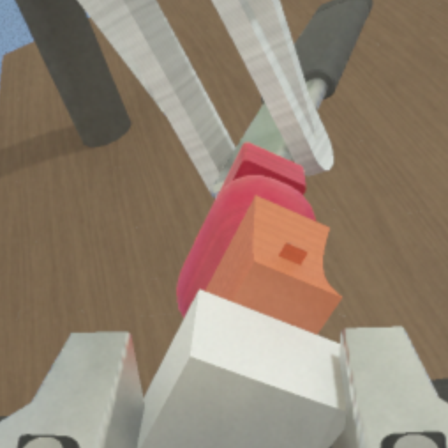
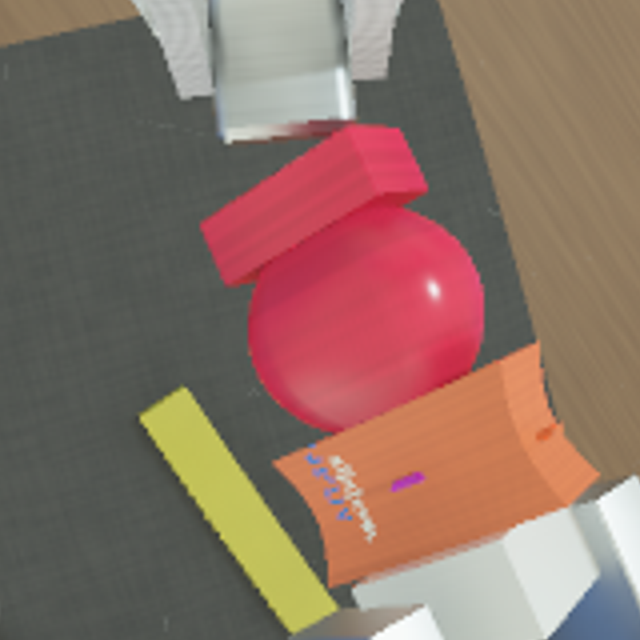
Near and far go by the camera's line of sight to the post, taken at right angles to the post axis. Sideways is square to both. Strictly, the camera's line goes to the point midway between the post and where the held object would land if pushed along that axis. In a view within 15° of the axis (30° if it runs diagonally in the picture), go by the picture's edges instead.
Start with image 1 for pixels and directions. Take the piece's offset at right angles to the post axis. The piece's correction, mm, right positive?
-2.2 mm
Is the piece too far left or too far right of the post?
right
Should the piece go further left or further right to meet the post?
left
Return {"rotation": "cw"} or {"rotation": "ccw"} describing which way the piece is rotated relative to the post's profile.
{"rotation": "ccw"}
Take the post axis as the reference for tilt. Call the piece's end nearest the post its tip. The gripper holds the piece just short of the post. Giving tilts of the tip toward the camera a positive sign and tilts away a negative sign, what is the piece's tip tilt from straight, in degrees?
-15°
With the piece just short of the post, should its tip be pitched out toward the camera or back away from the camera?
Out toward the camera
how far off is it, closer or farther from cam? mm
farther, 0.7 mm
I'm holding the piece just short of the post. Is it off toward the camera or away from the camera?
It's off away from the camera.
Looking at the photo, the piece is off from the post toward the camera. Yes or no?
No
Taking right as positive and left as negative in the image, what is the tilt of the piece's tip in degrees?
-11°
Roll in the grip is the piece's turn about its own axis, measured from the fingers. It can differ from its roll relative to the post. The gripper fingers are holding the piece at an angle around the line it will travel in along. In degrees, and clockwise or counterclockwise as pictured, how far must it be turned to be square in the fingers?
27 degrees, counterclockwise
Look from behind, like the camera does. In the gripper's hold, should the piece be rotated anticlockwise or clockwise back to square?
It should be rotated anticlockwise by 27 degrees.
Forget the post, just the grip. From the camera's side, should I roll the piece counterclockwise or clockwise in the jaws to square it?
counterclockwise
